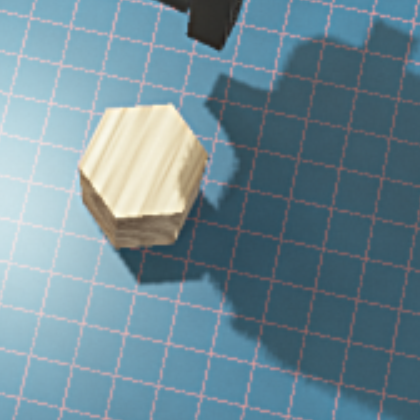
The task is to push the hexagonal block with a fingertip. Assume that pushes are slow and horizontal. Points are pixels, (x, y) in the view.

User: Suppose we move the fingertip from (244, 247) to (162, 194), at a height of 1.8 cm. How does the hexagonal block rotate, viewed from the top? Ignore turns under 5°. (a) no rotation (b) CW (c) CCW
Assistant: a

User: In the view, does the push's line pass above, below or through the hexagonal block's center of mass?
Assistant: Through it

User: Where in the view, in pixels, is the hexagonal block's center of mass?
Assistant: (142, 180)

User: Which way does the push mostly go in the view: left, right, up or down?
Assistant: left
